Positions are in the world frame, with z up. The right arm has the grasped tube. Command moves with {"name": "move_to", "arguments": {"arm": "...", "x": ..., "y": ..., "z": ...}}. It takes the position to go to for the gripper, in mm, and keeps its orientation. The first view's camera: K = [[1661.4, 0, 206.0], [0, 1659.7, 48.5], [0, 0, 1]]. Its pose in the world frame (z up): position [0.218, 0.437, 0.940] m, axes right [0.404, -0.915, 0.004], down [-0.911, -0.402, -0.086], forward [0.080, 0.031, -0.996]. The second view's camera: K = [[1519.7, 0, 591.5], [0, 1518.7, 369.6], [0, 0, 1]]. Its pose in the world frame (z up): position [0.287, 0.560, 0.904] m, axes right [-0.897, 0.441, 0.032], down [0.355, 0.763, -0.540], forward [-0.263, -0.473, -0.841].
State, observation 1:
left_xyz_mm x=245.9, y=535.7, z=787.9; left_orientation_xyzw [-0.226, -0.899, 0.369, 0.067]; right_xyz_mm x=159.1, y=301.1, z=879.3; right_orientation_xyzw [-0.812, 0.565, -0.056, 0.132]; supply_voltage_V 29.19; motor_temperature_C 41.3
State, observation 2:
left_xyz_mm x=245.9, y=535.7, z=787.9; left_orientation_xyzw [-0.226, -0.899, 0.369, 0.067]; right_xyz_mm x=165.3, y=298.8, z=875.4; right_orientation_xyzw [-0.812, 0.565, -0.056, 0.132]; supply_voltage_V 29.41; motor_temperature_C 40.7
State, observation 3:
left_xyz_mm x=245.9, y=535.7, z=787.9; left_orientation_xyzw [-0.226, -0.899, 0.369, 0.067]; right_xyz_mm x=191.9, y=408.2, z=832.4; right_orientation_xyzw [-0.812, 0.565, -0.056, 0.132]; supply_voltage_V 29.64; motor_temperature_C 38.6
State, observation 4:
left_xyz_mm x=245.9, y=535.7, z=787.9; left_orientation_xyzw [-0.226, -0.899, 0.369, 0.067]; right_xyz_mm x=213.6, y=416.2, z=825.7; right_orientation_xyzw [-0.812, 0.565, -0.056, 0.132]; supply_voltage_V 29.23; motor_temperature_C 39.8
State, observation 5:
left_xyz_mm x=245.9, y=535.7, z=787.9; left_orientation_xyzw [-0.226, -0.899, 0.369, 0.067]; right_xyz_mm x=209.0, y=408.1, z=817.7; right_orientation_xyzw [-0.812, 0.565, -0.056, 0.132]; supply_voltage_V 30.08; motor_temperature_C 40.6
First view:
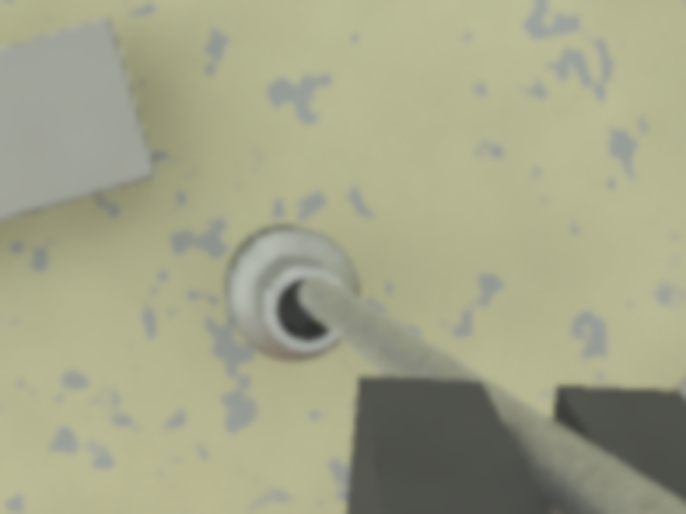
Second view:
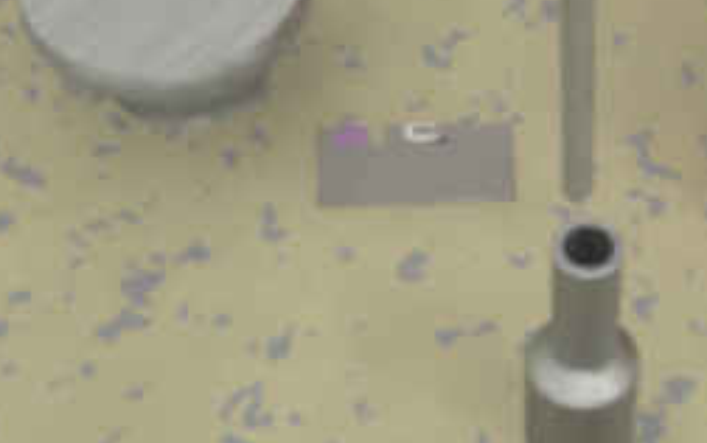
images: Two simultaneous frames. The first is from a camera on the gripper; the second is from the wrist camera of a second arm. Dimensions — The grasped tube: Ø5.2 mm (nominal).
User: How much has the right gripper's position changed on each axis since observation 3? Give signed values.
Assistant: x=17.1, y=-0.1, z=-14.7
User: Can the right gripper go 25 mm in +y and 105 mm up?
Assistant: {"name": "move_to", "arguments": {"arm": "right", "x": 209.0, "y": 433.1, "z": 922.7}}
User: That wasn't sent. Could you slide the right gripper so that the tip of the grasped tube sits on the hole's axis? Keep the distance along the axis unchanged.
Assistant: {"name": "move_to", "arguments": {"arm": "right", "x": 205.8, "y": 407.0, "z": 817.7}}
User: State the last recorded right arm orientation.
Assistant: [-0.812, 0.565, -0.056, 0.132]
